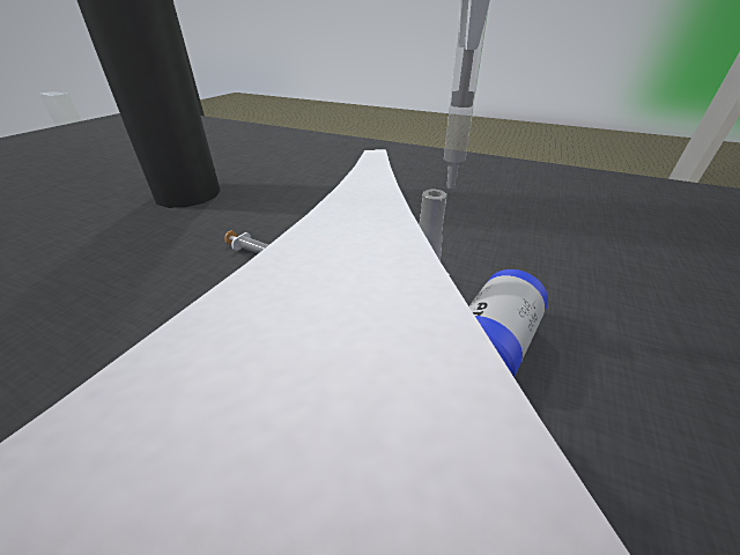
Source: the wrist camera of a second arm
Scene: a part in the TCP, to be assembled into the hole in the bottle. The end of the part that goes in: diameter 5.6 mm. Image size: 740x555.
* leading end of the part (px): (450, 186)
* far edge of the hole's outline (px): (435, 191)
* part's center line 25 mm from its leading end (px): (456, 140)
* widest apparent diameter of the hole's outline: 14 px
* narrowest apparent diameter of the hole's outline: 6 px
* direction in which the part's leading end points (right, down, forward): [0.01, 0.82, 0.57]
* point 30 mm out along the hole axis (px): (442, 138)
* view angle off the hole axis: 67°
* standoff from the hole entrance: 3.4 mm
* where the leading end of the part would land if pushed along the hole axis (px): (449, 192)
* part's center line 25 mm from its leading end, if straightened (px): (458, 141)
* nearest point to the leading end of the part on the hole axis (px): (435, 188)

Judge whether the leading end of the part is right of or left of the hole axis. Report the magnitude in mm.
8.2 mm right

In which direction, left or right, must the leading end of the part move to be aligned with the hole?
left

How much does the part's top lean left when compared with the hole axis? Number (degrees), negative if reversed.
1

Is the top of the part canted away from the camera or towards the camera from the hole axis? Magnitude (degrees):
2° away

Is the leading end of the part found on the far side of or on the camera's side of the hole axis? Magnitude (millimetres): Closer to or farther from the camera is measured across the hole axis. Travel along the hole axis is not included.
3.6 mm to the far side

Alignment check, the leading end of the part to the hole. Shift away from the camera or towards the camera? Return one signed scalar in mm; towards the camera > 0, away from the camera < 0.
3.6
